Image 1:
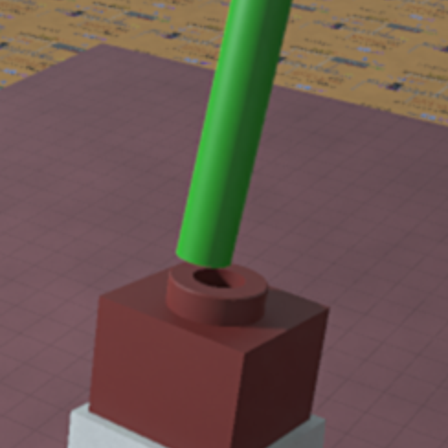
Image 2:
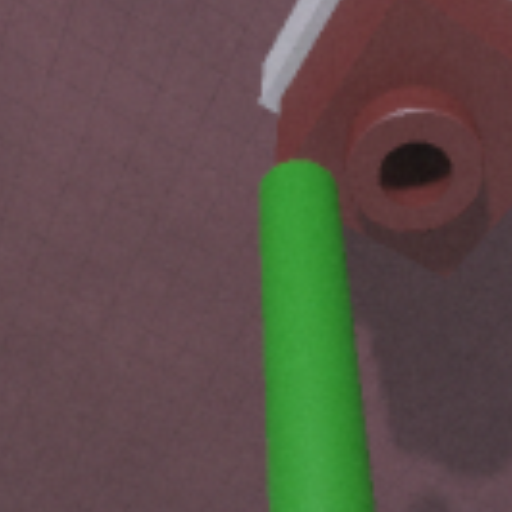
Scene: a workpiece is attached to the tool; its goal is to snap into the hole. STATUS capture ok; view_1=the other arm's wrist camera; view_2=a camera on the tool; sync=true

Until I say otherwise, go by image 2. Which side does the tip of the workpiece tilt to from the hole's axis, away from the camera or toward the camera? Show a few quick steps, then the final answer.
Tip at x=298, y=194
50 mm back along its center line: x=319, y=467
If it were straight, that would be at x=289, y=446
The difference has a component of 24.8 px away from the camera
At about 5.39 px/mm, that's 24.8 / 5.39 = 4.6 mm
Its back end leans asin(4.6 / 50) = 5° that way, so its tip points toward the camera
=> toward

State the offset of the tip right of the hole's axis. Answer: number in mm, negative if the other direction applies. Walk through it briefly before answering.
Tip at x=298, y=194, hole at x=415, y=175
Gap along the axis ≈ 11.8 mm
Pushed straight in, it lands at x=300, y=152
Its miss has a component of 114.1 px left
Scale that way ≈ 6.01 px/mm
Offset = 114.1 / 6.01 = 19.0 mm
=> -19.0

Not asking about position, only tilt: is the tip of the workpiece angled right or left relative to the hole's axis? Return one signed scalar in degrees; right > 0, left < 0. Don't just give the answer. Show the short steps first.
Tip at x=298, y=194
50 mm back along its center line: x=319, y=467
If it were straight, that would be at x=289, y=446
The difference has a component of 26.3 px right
At about 8.53 px/mm, that's 26.3 / 8.53 = 3.1 mm
Its back end leans asin(3.1 / 50) = 4° that way, so its tip points left
=> -4

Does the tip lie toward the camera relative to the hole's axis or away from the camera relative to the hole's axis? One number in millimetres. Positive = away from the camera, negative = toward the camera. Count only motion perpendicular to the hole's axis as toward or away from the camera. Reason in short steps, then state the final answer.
Image 2: tip at x=298, y=194, hole at x=415, y=175
Image 1: tip at x=203, y=257, hole at x=219, y=278
Let g be the gap along the axis, d the offset away from image 2's camera, and s the offset to the right in image 2
s ≈ -19.0 mm
In image 2 it looks 0.2 mm out along the axis: 0.55 g + 0.83 d + 0.1 s = 0.2
In image 1 it looks 3.9 mm out along the axis: 0.93 g + 0.03 d + 0.36 s = 3.9
Solving: g = 11.7 mm, d = -5.2 mm
=> -5.2
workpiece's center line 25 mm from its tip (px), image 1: x=228, y=147
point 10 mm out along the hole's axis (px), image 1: x=224, y=238
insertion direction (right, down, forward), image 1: [-0.11, 0.91, 0.40]
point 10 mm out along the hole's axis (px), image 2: x=420, y=210
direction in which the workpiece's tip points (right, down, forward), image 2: [-0.11, -0.80, 0.59]
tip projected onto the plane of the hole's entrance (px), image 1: x=197, y=307
